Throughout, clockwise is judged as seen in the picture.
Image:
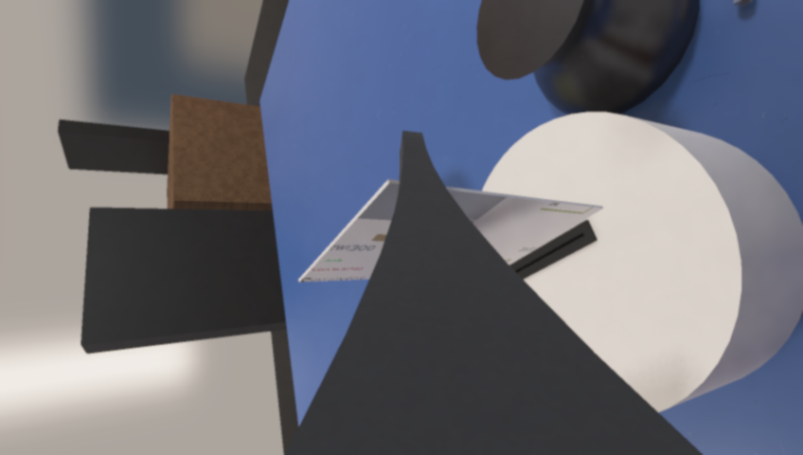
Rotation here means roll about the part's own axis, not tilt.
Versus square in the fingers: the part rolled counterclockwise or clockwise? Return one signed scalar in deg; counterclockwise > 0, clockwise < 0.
-28
